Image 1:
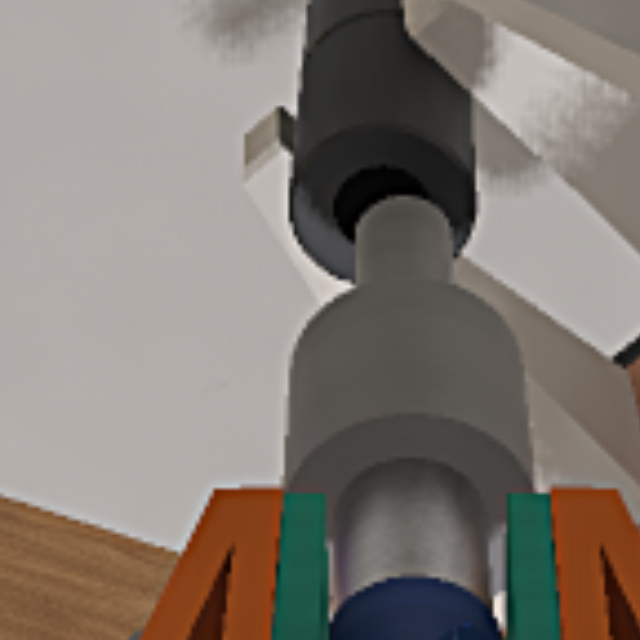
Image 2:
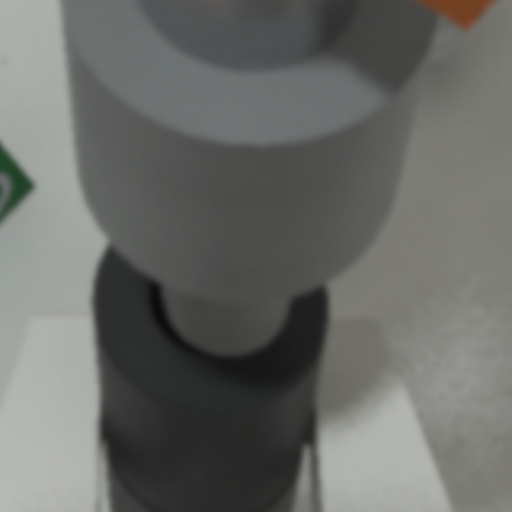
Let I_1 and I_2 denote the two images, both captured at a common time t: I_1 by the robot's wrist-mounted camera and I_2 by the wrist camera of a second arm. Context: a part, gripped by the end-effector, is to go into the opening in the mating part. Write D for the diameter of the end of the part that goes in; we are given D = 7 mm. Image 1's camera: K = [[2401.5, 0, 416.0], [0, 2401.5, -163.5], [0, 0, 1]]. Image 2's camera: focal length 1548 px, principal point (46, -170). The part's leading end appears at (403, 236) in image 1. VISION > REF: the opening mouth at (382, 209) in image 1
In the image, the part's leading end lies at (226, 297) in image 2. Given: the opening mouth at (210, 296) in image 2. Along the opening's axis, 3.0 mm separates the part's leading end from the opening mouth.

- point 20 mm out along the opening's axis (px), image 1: (378, 362)
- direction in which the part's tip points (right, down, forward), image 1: [-0.02, -0.37, 0.93]
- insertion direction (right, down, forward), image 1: [0.00, -0.35, 0.94]
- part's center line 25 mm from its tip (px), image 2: (241, 64)
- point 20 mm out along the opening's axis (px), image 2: (218, 117)
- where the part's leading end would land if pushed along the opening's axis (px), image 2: (224, 319)
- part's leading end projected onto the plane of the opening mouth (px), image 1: (403, 215)

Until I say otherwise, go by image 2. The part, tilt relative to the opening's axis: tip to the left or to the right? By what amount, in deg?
0°

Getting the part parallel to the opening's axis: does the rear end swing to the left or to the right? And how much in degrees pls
0°

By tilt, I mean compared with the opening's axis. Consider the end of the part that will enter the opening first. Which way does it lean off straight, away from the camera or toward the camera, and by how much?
Away from the camera, 2°

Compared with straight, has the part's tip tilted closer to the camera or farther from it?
Farther from the camera.

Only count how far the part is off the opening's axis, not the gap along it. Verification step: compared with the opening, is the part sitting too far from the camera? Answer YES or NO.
NO

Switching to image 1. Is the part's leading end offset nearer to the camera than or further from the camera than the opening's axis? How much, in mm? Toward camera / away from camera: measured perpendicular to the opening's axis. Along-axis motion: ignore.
0 mm
